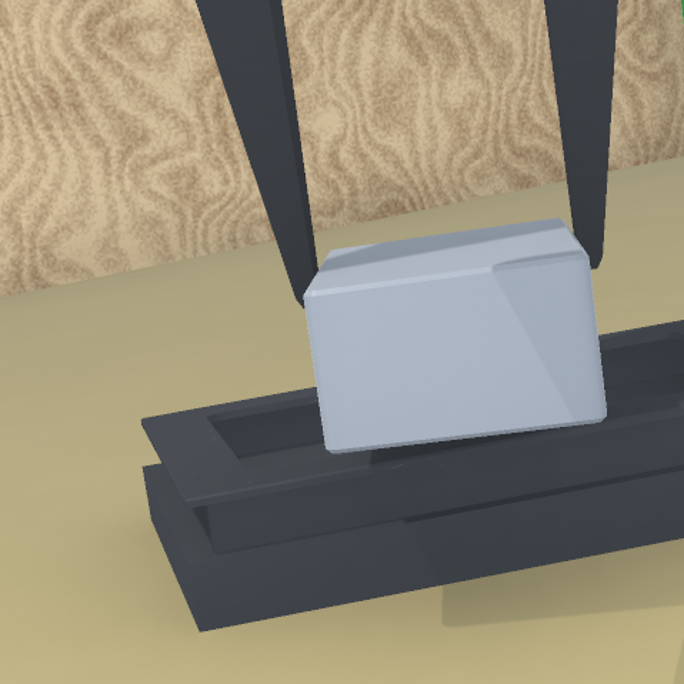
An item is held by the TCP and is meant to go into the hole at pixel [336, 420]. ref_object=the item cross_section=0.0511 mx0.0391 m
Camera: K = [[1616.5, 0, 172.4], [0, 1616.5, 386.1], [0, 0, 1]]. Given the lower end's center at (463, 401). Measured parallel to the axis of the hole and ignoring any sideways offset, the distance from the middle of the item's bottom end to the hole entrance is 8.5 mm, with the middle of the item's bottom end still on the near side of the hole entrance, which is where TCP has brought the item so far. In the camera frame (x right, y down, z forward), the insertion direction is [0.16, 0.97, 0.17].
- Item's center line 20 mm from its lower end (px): (446, 273)
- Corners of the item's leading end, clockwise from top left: (350, 384), (576, 356), (603, 422), (330, 454)
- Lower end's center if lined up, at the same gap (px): (330, 374)
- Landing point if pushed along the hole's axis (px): (470, 454)
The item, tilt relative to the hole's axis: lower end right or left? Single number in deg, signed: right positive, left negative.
0
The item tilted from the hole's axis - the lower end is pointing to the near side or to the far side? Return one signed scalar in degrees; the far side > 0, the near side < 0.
0
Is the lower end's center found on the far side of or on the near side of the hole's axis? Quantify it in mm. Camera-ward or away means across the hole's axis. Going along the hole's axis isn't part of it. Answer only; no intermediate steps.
Near side, 38 mm
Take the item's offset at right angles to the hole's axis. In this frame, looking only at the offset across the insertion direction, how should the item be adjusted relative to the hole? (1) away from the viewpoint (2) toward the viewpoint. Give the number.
1
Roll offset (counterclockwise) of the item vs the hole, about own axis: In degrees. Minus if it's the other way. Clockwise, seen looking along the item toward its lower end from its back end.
-16
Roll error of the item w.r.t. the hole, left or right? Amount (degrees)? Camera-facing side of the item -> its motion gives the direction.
Left, 16°
